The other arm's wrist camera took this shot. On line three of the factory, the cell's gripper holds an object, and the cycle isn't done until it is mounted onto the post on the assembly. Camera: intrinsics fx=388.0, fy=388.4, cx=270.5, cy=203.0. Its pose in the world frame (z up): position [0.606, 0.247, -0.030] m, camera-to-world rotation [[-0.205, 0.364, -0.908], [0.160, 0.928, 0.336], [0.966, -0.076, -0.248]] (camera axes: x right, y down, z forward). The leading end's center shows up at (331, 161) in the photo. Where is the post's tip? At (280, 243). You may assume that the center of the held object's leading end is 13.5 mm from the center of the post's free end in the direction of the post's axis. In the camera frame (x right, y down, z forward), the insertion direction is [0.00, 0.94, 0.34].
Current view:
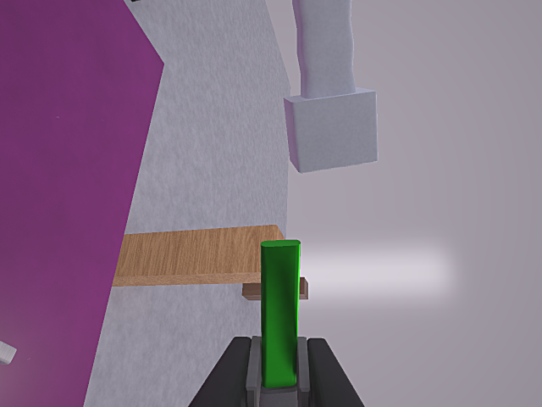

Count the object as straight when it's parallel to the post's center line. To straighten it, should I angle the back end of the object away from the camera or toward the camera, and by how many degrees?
Away from the camera, 2 degrees
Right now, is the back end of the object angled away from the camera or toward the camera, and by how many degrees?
Toward the camera, 2 degrees
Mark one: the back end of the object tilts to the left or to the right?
left
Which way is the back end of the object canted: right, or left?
It's canted left.
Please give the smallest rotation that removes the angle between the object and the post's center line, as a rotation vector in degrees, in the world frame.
[-7, 0, -2]
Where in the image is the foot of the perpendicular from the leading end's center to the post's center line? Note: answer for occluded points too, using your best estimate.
(281, 183)
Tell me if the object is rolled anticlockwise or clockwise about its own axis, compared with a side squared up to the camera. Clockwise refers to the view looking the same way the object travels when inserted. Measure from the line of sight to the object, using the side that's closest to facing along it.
anticlockwise
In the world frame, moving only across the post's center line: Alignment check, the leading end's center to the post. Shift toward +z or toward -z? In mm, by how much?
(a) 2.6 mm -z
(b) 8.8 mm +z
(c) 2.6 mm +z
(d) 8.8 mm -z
d
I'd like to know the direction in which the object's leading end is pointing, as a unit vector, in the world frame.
[-0.01, 1.00, -0.04]
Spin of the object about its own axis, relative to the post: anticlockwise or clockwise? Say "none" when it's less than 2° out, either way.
none
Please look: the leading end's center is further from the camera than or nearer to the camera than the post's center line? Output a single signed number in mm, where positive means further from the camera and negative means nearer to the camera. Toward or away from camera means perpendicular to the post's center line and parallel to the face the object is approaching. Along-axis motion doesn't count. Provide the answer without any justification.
20.9
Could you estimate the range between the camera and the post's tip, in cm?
8.5 cm
